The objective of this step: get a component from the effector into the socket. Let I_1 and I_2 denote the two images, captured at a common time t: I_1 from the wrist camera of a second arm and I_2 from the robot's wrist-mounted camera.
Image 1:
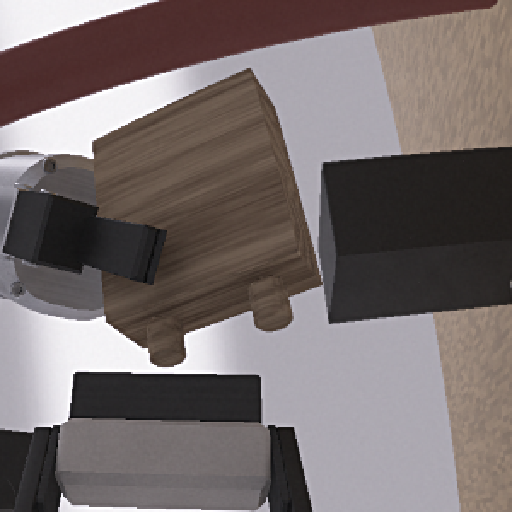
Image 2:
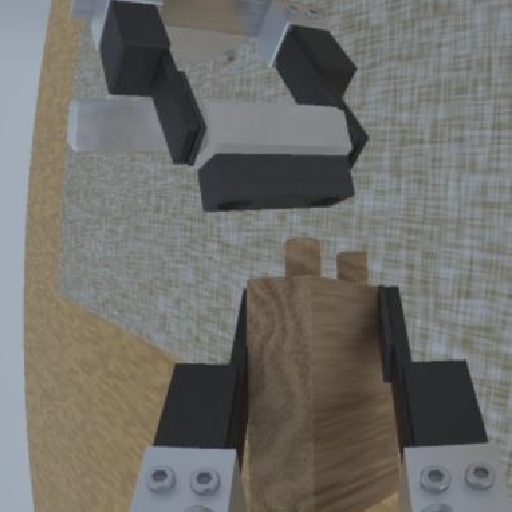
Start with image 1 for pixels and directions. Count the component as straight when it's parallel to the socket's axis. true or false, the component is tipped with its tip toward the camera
false
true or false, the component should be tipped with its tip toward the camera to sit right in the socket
true
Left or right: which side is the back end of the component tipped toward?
Left
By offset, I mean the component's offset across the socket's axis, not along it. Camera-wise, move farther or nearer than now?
Nearer
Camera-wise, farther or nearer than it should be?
Farther
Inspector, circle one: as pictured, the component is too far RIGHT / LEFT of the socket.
Right
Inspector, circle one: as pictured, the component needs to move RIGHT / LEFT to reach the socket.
Left
